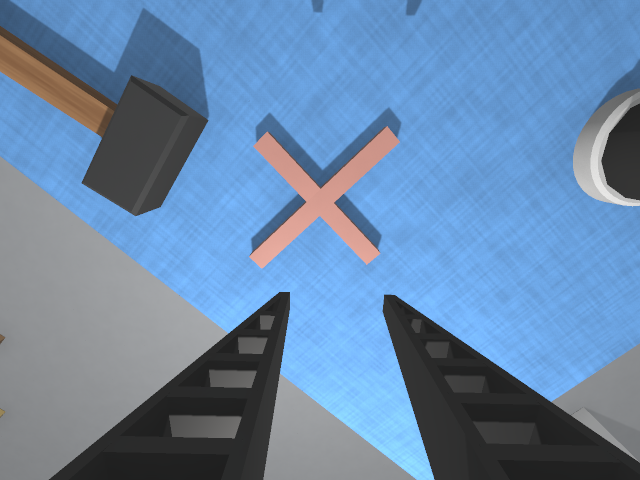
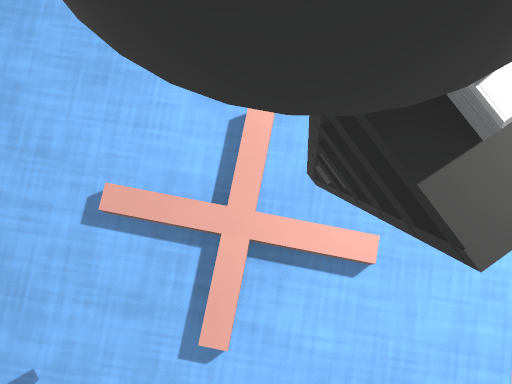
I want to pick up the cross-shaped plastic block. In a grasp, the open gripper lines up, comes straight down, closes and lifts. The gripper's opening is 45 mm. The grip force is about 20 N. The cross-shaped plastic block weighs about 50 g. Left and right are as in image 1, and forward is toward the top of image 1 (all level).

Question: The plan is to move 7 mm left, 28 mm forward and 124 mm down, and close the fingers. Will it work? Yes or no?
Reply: Yes

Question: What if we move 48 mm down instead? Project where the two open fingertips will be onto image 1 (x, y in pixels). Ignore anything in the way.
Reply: (297, 263) and (368, 265)

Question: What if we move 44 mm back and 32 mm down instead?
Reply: (296, 339) and (368, 341)

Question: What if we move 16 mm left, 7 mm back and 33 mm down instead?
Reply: (268, 284) and (344, 286)

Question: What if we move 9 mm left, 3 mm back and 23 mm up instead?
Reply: (263, 334) and (373, 336)
